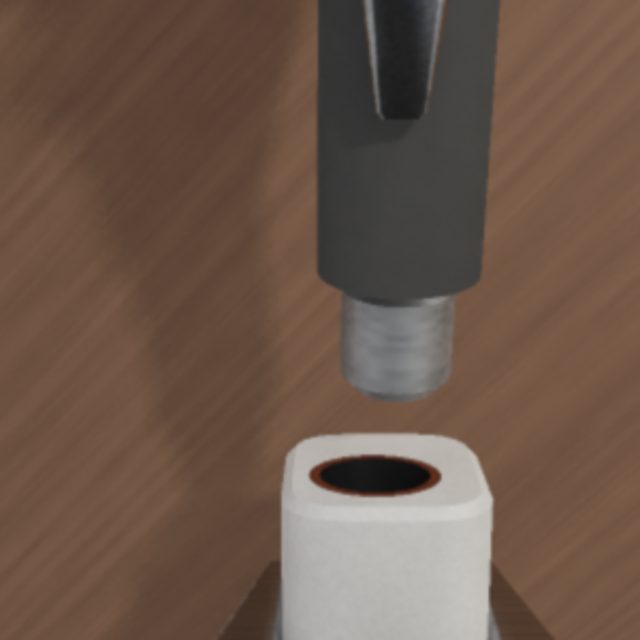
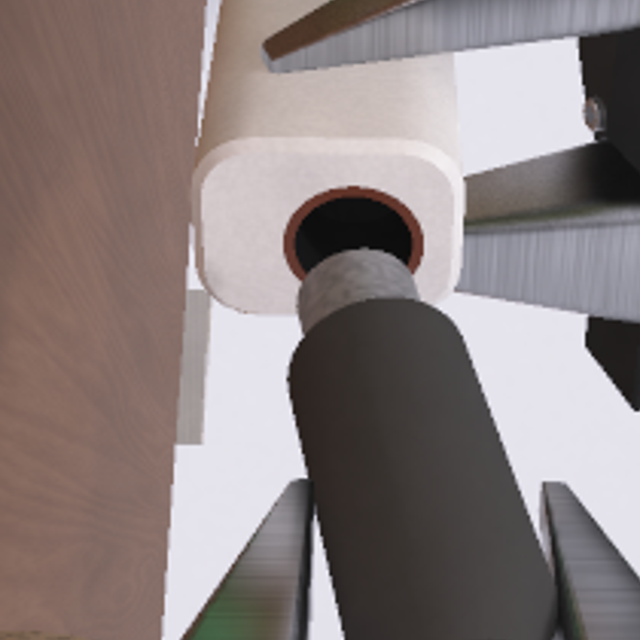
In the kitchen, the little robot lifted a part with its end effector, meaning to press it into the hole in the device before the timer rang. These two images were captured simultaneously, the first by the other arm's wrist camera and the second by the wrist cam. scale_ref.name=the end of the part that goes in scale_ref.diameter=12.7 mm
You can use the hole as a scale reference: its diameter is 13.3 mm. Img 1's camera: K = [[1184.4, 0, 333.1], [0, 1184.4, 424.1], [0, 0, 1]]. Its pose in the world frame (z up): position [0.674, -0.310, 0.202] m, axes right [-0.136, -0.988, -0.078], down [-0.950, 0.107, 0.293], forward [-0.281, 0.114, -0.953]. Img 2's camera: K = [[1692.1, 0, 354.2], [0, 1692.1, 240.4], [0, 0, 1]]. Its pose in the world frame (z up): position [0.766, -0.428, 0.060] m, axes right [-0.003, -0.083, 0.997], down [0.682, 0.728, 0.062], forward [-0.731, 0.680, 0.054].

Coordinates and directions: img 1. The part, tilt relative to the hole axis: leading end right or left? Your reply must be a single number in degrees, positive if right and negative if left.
-1
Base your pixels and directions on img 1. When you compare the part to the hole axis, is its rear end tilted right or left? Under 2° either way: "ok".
ok
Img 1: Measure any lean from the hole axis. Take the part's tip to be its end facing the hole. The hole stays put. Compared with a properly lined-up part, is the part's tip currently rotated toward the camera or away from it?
The tip is rotated 11° away from the camera.
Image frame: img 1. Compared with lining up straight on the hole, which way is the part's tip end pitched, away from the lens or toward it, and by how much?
Away from the lens, 11°
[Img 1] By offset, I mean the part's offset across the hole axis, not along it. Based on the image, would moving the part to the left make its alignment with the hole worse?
No
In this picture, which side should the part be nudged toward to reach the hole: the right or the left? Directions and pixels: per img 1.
It should be nudged toward the left.
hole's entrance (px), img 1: [375, 475]
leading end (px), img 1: [394, 385]
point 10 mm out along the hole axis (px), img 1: [375, 393]
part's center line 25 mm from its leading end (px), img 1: [402, 172]
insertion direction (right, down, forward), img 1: [0.00, 0.96, 0.28]
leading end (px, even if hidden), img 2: [353, 288]
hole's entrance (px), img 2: [353, 245]
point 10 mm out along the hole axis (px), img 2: [352, 299]
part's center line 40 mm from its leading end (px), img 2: [433, 557]
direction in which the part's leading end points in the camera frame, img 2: [-0.17, -0.56, 0.81]
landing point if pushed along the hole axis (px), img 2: [354, 229]
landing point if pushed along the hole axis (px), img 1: [393, 475]
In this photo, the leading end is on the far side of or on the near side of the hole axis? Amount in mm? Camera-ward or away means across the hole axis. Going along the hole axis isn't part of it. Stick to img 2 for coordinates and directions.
near side, 2.2 mm
